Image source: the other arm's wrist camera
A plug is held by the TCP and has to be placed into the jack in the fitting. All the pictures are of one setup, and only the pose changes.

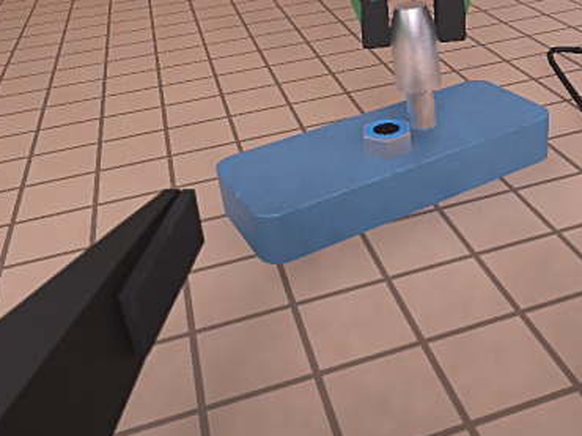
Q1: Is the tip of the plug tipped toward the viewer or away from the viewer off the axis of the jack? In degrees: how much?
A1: 0°
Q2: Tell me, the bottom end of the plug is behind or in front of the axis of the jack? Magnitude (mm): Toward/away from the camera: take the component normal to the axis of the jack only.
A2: In front, 11.3 mm
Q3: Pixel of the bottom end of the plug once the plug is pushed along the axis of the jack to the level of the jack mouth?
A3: (424, 142)

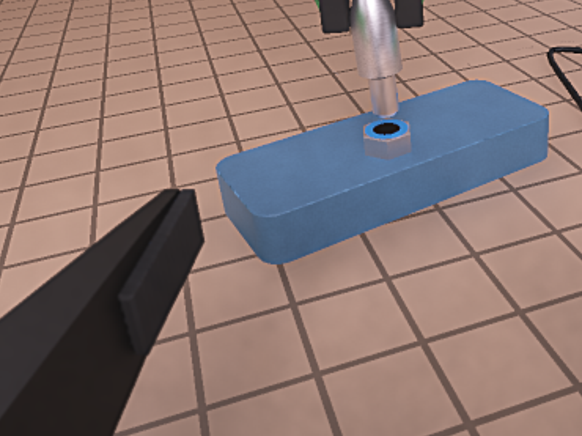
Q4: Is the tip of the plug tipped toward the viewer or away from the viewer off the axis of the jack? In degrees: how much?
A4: Toward, 3°
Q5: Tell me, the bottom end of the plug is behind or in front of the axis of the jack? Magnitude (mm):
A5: In front, 8.3 mm
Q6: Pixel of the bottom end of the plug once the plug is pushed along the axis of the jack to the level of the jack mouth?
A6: (388, 140)

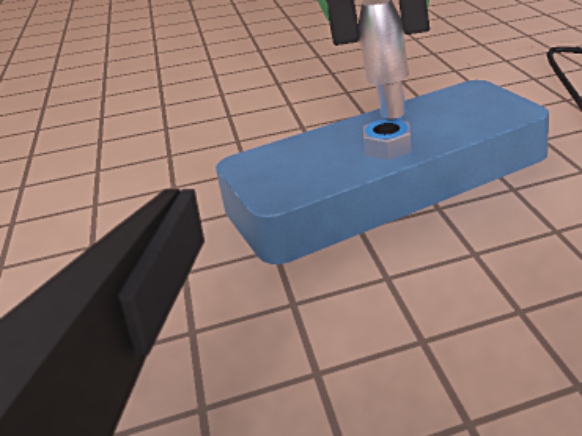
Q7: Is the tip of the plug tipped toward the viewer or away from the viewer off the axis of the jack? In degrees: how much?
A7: 0°
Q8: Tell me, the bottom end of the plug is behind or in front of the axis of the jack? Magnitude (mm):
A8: Behind, 0.3 mm
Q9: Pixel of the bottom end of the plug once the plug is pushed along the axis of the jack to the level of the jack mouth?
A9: (394, 127)

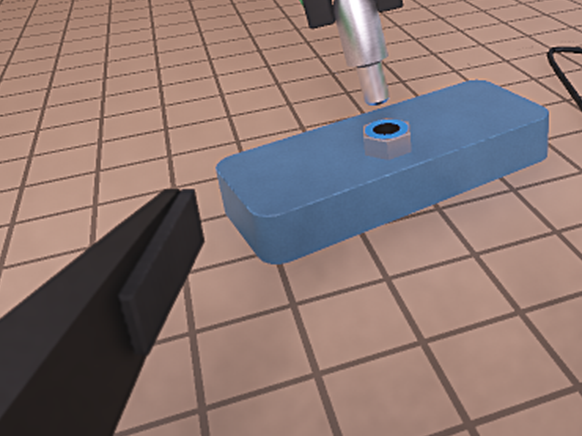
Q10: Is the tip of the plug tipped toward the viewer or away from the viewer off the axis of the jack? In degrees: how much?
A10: Toward, 10°
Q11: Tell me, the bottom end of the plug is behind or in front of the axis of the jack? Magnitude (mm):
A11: Behind, 0.4 mm
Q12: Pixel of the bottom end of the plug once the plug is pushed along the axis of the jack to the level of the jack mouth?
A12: (380, 128)

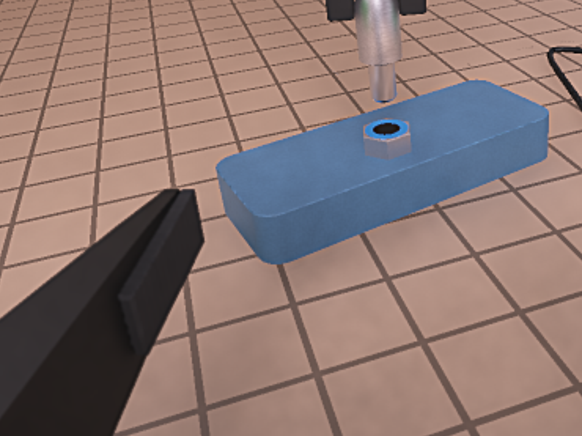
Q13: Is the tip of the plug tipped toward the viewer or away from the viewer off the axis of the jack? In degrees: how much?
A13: 0°
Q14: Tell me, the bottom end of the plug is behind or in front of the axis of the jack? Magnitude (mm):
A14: 0.0 mm
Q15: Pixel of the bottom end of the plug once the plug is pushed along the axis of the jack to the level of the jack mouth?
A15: (386, 128)

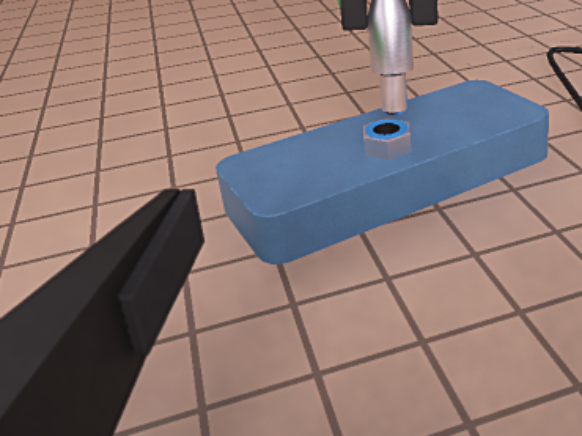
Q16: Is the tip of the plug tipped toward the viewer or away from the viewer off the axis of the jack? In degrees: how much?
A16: Toward, 8°
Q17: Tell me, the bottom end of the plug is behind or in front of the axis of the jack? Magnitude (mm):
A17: Behind, 0.8 mm
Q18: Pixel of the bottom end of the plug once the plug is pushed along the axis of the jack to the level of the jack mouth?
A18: (396, 127)

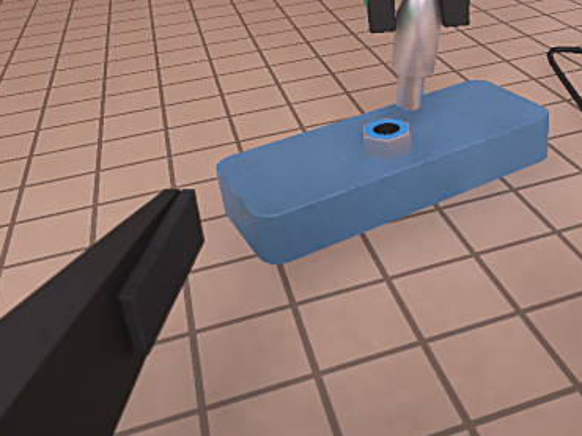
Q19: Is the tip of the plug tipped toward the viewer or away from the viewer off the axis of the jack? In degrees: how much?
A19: Away, 7°
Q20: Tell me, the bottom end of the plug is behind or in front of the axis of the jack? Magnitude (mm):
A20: In front, 1.0 mm
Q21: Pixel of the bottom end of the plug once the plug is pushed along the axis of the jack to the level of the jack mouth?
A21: (409, 128)

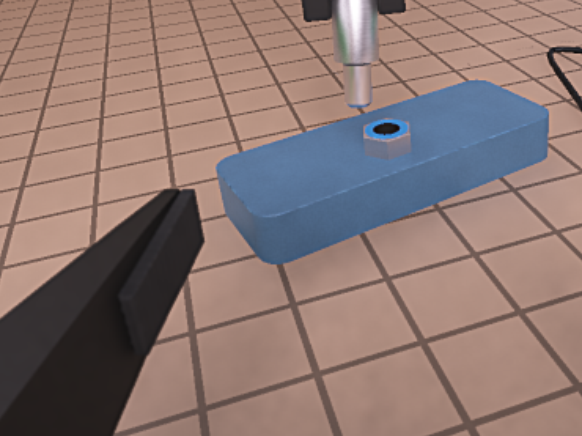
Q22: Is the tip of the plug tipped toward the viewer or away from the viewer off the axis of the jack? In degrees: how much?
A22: Toward, 10°
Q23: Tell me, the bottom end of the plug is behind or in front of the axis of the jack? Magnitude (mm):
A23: In front, 9.8 mm
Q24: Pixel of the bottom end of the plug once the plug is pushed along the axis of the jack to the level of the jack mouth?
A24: (362, 145)
